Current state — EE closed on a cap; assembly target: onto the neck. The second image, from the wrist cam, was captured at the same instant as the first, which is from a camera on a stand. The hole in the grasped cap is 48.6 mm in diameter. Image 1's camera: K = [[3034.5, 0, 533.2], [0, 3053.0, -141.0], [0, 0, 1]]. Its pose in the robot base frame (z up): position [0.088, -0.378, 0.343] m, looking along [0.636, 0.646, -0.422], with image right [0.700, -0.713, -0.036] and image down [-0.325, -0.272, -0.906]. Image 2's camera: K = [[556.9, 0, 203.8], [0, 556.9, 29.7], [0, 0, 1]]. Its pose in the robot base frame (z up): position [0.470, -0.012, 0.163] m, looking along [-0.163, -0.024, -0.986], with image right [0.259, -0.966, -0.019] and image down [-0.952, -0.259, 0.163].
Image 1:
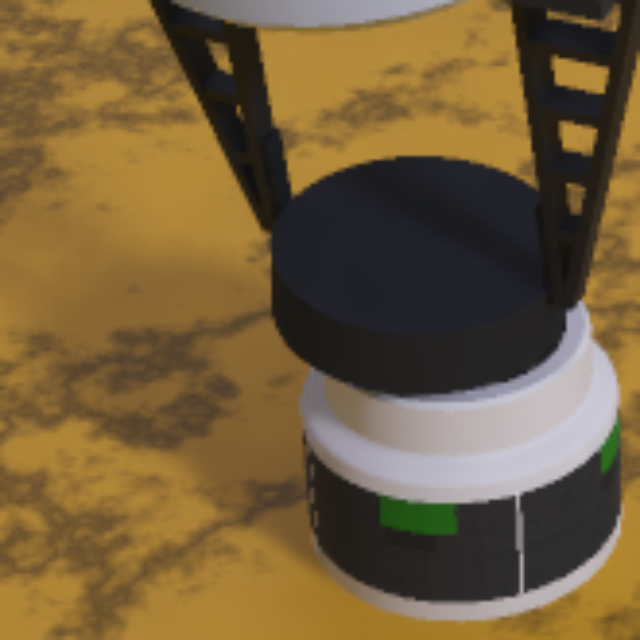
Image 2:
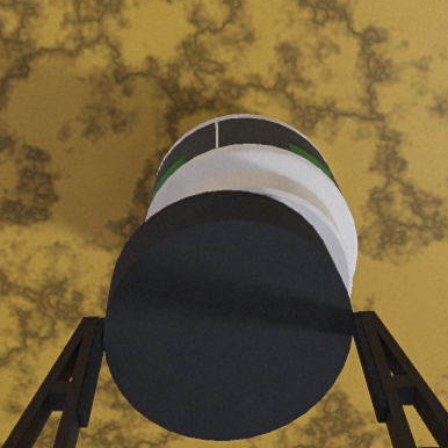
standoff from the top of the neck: 3.4 mm
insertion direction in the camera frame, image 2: [0.02, -0.16, 0.99]
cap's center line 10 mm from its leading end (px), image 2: x=228, y=324
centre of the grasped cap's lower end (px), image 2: x=223, y=293
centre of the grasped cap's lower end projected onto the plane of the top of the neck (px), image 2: x=223, y=284
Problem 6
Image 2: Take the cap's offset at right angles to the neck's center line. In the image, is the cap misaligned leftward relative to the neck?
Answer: Yes
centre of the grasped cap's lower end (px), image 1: x=420, y=302
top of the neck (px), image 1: x=455, y=326
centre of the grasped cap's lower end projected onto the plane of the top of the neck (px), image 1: x=421, y=318
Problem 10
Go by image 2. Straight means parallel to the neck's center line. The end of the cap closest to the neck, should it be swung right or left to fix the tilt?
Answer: It should be swung right.
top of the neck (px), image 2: x=252, y=283
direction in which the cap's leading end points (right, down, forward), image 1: [-0.02, 0.88, 0.48]
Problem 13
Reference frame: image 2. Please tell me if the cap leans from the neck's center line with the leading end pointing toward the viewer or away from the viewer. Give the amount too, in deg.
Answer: 1.9° toward
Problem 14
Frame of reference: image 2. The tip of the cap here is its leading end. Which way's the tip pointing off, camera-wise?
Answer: Toward the camera.
